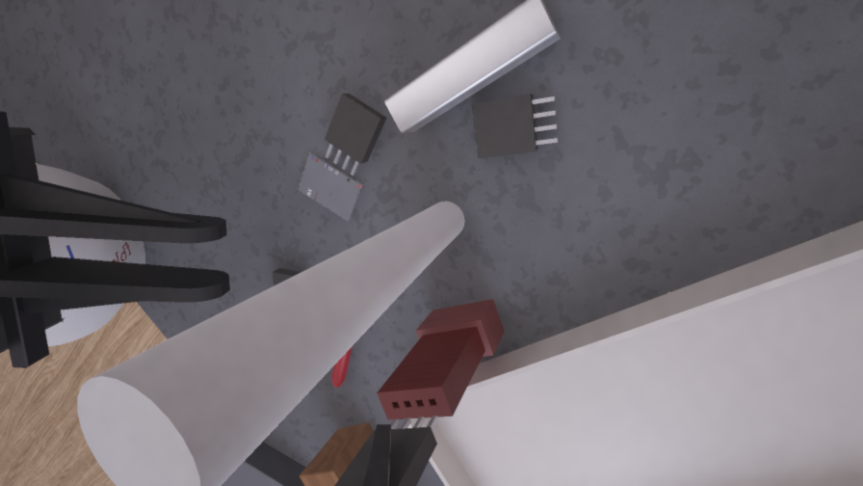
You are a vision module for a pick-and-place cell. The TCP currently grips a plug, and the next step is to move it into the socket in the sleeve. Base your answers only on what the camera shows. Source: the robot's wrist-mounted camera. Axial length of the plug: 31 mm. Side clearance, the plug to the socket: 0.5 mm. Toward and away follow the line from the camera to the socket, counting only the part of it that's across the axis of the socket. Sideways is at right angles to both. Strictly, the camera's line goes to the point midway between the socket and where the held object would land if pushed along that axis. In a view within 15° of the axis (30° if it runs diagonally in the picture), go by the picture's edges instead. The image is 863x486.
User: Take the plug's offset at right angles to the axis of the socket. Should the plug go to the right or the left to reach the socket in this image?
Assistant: The left
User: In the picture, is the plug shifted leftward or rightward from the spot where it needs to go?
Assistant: It's shifted rightward.
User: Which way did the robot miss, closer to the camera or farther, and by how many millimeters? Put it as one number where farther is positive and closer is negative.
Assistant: -3.0 mm
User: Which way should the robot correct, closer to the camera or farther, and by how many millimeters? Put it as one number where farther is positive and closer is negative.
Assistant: +3.0 mm
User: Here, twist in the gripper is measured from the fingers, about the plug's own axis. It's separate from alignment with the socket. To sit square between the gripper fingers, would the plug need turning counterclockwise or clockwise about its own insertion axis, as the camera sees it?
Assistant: Clockwise
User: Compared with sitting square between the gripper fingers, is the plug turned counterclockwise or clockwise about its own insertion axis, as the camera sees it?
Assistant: Counterclockwise
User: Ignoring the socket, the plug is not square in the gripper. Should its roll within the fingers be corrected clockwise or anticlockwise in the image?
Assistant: Clockwise
